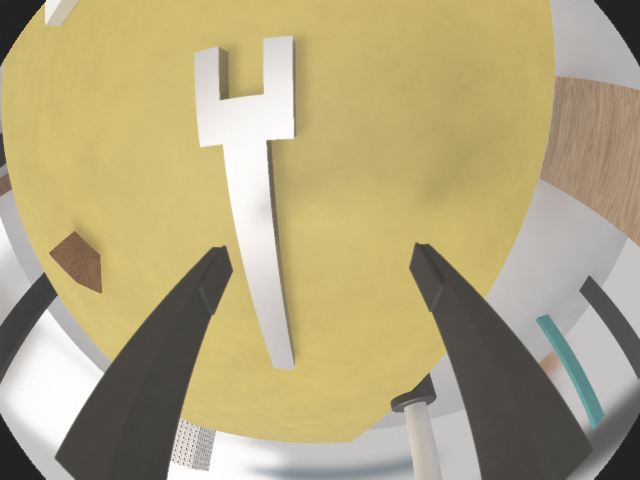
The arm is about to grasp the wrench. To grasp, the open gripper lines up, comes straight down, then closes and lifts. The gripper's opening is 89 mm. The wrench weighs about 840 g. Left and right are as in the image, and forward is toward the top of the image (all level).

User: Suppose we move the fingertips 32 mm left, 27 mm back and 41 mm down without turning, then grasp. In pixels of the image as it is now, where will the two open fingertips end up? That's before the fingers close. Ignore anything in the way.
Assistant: (215, 254) and (338, 253)

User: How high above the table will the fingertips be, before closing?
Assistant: 4 mm

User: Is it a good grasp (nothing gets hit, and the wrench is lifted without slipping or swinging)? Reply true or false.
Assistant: true
